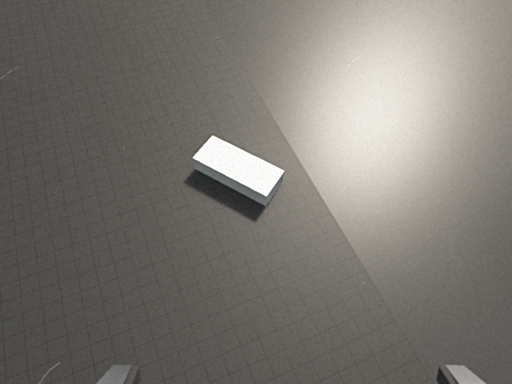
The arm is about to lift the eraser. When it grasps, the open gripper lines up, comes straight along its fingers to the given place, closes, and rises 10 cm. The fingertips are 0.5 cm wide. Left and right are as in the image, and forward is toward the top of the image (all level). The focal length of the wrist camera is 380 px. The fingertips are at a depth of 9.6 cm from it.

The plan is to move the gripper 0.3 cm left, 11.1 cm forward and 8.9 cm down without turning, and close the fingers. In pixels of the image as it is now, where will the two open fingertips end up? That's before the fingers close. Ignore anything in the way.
[200, 192] and [323, 193]

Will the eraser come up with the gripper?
No.

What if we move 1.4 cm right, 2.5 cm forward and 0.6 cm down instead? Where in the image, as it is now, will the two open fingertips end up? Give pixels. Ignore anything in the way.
[204, 282] and [452, 283]

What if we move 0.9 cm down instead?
[148, 377] and [422, 377]
